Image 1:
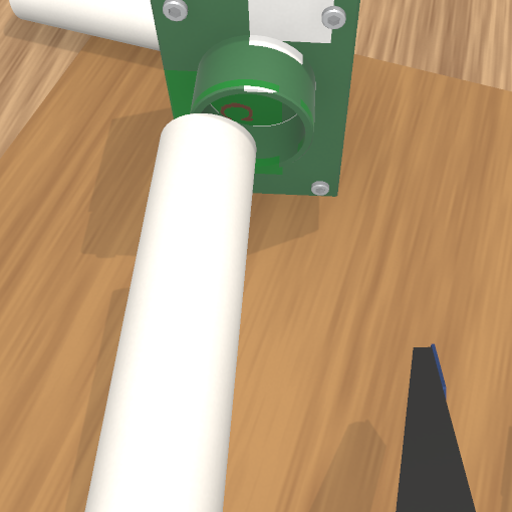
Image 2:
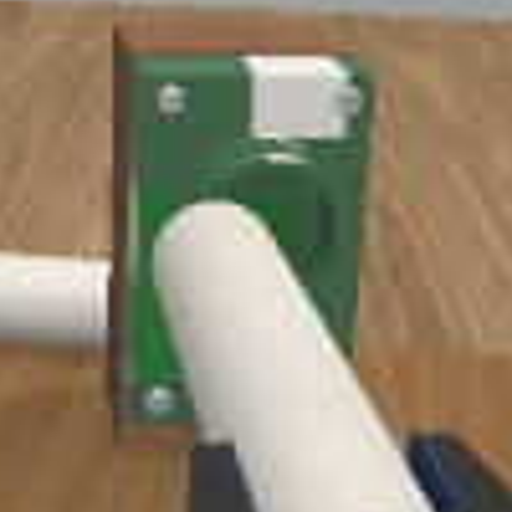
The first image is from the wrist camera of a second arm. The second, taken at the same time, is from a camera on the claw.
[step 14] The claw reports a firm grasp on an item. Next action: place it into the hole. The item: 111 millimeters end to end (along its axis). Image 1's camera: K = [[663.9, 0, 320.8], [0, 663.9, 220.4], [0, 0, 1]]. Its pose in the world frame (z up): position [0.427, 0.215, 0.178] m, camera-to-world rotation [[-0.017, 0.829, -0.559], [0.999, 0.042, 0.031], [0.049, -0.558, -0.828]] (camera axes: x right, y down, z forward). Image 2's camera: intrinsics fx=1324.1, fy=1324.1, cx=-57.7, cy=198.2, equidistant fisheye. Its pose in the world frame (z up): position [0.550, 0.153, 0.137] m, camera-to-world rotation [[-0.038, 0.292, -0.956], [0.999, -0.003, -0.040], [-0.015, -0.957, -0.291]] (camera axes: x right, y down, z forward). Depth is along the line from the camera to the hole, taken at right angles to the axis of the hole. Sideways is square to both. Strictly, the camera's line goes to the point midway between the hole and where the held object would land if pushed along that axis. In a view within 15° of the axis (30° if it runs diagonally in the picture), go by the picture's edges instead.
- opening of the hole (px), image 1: (251, 132)
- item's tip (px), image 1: (208, 146)
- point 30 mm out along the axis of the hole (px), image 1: (240, 243)
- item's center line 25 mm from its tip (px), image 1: (195, 235)
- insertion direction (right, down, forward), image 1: [0.02, -0.83, 0.56]
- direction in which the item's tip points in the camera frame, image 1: [0.02, -0.83, 0.56]
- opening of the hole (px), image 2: (270, 231)
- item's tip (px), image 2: (213, 260)
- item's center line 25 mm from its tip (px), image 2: (236, 311)
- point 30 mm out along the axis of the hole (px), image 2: (306, 290)
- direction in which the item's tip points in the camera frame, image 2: [0.04, -0.29, 0.96]
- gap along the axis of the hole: 0.2 mm
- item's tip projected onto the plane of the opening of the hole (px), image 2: (213, 260)
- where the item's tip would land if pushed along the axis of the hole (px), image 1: (208, 145)
